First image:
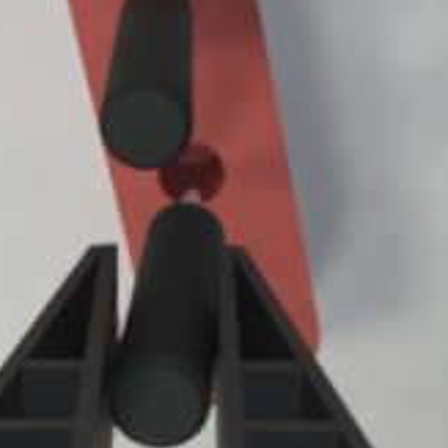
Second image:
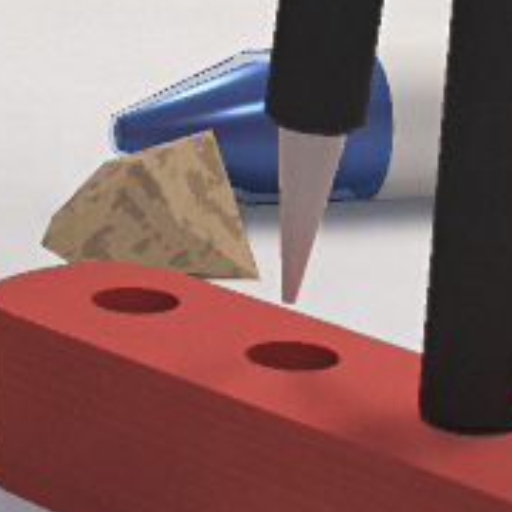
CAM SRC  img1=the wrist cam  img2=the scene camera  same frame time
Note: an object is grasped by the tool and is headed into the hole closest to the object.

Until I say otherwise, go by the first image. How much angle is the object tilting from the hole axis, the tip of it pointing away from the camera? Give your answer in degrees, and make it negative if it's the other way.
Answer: 3

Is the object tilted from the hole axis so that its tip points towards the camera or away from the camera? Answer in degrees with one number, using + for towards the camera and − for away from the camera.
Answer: -3

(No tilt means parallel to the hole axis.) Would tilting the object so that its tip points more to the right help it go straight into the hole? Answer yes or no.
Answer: no

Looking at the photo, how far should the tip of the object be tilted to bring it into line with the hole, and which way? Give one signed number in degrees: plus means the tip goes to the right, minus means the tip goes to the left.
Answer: -3°

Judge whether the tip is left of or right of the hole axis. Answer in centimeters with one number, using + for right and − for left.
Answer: 0.03

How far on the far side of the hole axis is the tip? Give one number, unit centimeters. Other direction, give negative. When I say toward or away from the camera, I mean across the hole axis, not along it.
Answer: 0.09
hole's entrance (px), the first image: (191, 174)
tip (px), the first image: (193, 193)
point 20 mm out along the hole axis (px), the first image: (191, 222)
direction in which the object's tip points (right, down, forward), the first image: [0.05, -0.37, 0.93]
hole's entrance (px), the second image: (292, 355)
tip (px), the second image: (288, 302)
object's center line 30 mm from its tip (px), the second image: (327, 27)
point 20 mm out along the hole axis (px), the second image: (304, 175)
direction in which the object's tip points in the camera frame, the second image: [-0.08, 0.93, 0.35]
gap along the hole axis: 0.59 cm
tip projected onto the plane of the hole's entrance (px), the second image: (285, 353)
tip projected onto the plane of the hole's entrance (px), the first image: (193, 180)

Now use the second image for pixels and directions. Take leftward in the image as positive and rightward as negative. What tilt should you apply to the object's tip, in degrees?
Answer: -4°

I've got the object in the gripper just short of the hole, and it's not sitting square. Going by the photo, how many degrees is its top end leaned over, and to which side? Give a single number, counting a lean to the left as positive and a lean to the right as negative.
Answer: -4°
